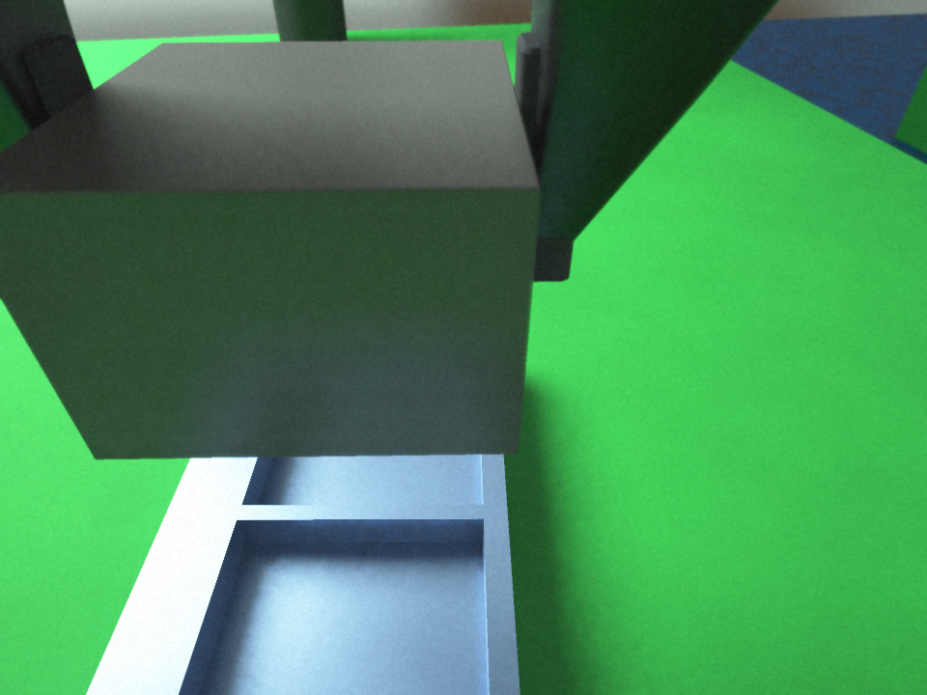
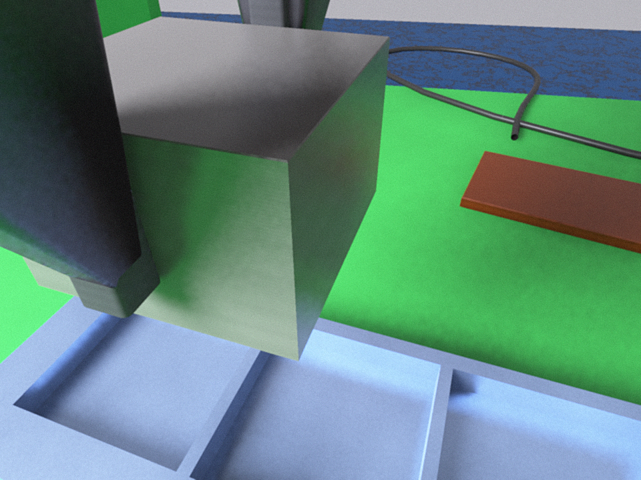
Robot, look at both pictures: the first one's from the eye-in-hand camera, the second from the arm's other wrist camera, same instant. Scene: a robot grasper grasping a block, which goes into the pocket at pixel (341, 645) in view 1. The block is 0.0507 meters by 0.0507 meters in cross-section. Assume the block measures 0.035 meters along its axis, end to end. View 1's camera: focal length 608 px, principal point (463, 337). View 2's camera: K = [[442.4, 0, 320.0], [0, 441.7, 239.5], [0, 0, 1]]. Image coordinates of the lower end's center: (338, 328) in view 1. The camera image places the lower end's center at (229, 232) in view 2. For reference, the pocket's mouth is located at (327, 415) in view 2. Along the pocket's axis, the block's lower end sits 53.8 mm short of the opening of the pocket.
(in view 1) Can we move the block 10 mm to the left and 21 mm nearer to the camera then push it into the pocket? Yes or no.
Yes. It's already straight, so go ahead.
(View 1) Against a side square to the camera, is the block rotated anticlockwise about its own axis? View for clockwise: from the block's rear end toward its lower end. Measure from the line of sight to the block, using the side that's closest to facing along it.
No
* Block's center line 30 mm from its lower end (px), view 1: (306, 133)
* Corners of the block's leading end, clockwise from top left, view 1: (220, 245), (495, 242), (518, 455), (95, 460)
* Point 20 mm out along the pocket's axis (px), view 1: (324, 587)
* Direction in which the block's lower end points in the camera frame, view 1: [0.00, 0.78, 0.63]
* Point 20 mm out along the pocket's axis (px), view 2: (328, 371)
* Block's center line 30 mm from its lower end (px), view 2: (206, 91)
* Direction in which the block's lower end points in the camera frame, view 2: [0.00, 0.78, 0.63]
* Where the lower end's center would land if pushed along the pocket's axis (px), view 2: (254, 380)
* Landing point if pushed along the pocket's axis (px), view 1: (372, 531)
